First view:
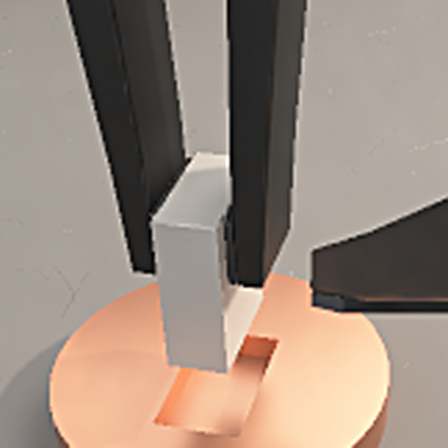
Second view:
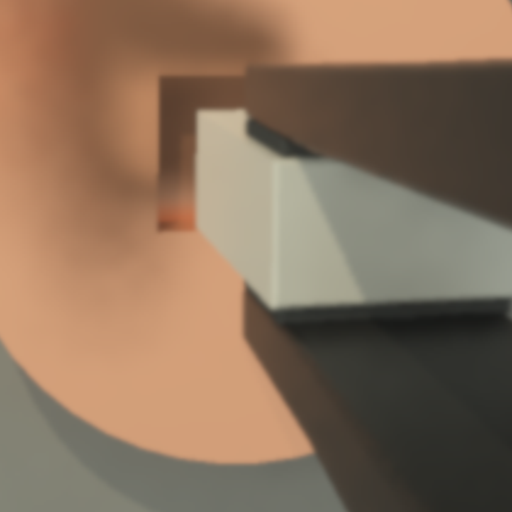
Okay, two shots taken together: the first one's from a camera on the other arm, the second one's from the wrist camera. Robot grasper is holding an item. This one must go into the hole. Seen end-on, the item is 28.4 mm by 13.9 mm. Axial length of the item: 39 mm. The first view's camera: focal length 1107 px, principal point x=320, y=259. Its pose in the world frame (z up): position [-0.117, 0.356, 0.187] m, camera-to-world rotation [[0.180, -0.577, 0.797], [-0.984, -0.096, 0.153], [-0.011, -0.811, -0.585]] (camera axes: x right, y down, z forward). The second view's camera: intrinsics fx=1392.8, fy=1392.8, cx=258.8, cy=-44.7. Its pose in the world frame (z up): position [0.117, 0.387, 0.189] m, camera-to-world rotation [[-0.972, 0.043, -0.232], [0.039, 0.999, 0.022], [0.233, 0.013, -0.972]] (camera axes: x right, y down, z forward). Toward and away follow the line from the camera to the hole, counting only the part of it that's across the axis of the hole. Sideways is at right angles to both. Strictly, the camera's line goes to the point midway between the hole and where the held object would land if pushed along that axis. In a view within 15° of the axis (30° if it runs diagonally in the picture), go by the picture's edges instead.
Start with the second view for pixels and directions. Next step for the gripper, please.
It's lined up and straight, so guide it straight in.
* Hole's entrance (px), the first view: x=218, y=379
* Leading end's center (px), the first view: x=217, y=331
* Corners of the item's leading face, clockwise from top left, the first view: x=209, y=291, x=261, y=299, x=226, y=374, x=170, y=365
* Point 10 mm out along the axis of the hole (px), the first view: x=216, y=347
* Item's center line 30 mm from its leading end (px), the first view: x=208, y=222
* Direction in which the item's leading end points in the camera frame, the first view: [0.01, 0.81, 0.58]
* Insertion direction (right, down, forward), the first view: [0.01, 0.81, 0.58]
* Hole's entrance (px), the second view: x=288, y=151
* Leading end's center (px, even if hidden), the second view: x=310, y=165
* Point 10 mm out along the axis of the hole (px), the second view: x=308, y=163
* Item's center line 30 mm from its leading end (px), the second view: x=389, y=212
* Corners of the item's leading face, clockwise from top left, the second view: x=200, y=113, x=418, y=110, x=416, y=215, x=198, y=222
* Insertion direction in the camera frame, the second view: [-0.23, -0.01, 0.97]
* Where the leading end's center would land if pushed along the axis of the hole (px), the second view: x=281, y=148
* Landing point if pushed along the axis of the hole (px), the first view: x=221, y=377

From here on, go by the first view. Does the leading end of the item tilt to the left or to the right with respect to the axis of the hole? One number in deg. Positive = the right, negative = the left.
0
